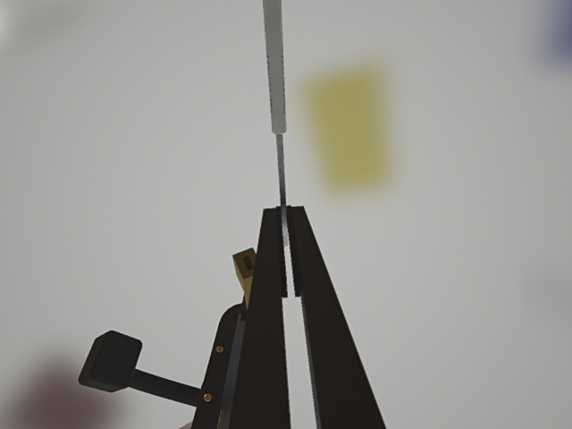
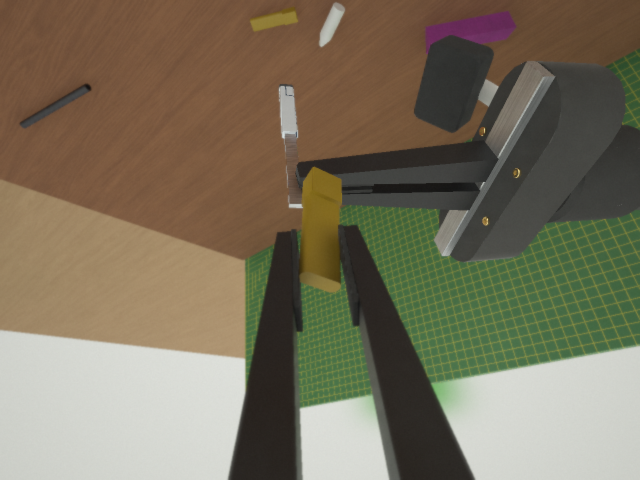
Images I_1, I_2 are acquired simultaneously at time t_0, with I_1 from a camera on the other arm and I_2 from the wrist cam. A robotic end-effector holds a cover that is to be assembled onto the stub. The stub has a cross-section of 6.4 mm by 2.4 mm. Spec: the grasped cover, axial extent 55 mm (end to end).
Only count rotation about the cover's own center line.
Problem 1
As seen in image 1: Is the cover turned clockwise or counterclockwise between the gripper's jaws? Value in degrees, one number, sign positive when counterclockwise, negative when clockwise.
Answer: 32
